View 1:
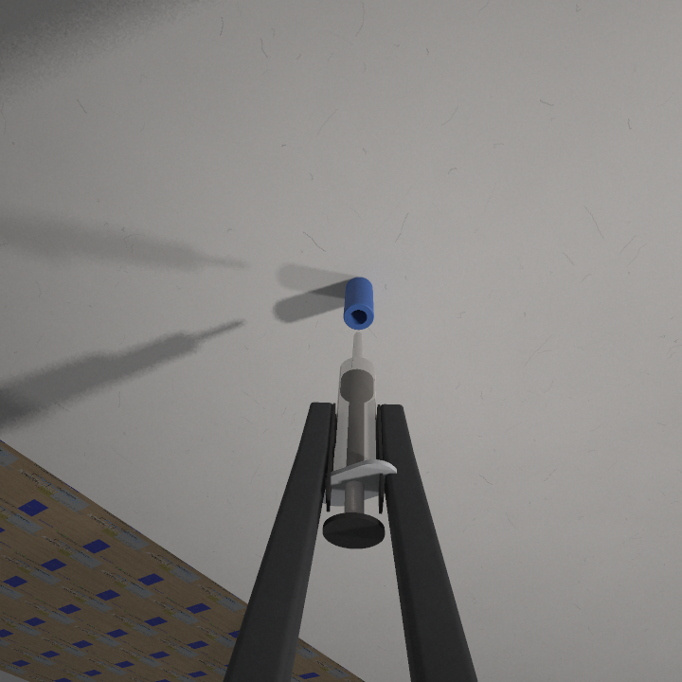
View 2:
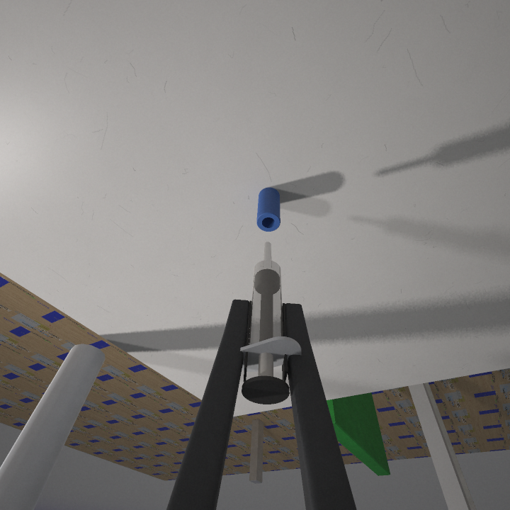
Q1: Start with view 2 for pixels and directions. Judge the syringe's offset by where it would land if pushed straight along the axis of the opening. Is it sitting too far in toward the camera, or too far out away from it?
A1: Too far out away from it
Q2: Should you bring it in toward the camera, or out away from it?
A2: In toward the camera
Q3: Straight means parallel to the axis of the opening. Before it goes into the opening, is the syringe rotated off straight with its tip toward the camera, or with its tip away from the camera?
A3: It's rotated with its tip away from the camera.
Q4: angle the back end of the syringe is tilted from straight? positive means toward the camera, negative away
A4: +4.6°
